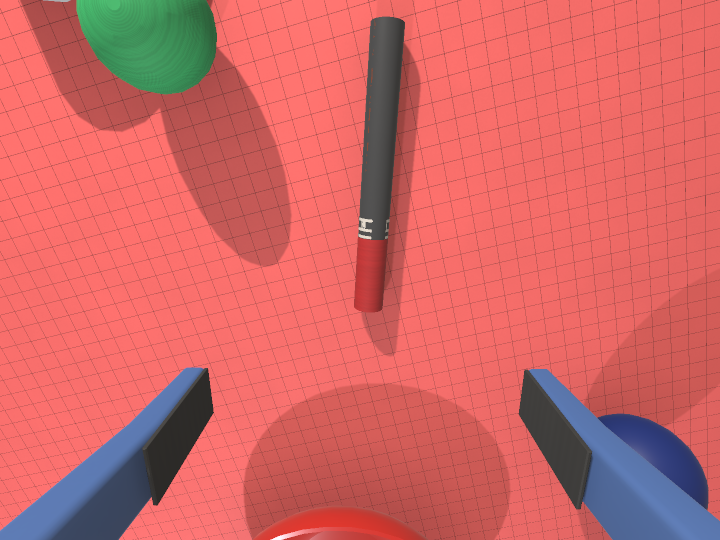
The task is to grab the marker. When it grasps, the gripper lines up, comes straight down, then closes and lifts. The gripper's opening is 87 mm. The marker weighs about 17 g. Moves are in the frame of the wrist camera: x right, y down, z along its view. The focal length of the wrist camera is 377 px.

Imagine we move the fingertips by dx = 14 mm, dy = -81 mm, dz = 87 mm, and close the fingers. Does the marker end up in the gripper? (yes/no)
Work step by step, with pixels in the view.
Open fingertips: [306, 178] and [476, 178]
Their height above the table: 8 mm
Way in: clear.
The fingers overlap it by 8 mm from their tips.
Width at the pads: 15 mm
Once gripped, the pads press on it head-on.
Weight: about 17 g
Center of mass: [377, 179], 1 mm horizontally from the middle of where it's gripped
The pads can hold that.
Answer: yes

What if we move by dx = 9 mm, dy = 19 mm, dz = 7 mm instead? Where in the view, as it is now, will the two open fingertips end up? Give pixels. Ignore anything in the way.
[250, 447] and [541, 449]

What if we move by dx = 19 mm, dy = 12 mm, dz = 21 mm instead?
[293, 404] and [552, 406]

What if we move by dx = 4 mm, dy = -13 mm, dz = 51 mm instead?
[268, 319] and [477, 320]
